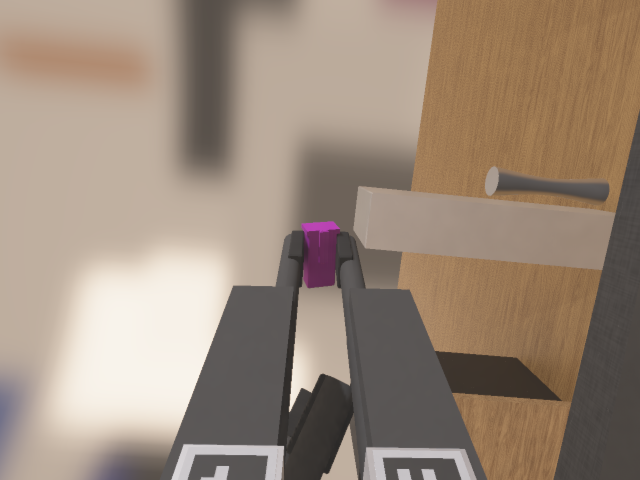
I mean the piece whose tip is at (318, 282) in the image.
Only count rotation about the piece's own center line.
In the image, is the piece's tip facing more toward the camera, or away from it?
away
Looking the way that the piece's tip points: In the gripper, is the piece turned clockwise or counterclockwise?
counterclockwise
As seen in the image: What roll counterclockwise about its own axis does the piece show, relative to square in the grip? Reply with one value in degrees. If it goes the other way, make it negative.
15.7
